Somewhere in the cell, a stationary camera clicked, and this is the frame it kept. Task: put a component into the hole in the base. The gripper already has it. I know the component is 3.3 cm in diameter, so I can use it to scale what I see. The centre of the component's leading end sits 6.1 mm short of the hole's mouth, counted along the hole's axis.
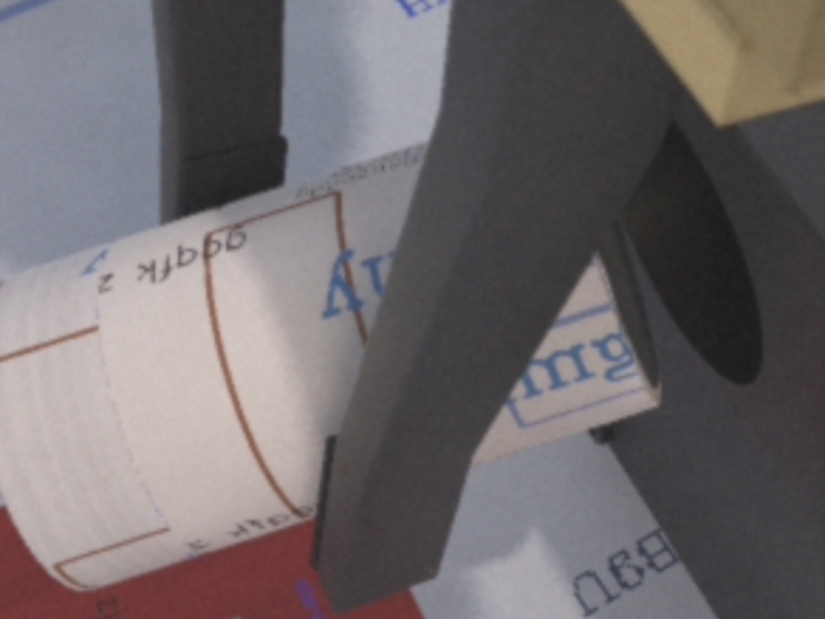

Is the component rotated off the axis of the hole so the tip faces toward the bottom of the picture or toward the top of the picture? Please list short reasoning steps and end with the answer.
Tip at (613, 248)
50 mm back along its center line: (150, 398)
If it were straight, that would be at (142, 464)
The difference has a component of 59.4 px toward the top of the picture
At about 10.23 px/mm, that's 59.4 / 10.23 = 5.8 mm
Its tail end leans asin(5.8 / 50) = 7° that way, so its tip points toward the bottom of the picture
Answer: down

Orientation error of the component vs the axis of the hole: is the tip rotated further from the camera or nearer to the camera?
nearer

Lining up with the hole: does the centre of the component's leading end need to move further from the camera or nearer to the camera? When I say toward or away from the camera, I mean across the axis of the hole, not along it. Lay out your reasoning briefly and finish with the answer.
Tip at (613, 248), hole at (676, 229)
Gap along the axis ≈ 6.1 mm
Pushed straight in, it lands at (665, 224)
Its miss has a component of 8.1 px further from the camera
Scale that way ≈ 2.83 px/mm
Offset = 8.1 / 2.83 = 2.9 mm
Answer: nearer

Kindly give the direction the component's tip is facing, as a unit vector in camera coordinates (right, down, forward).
[0.95, -0.31, 0.00]
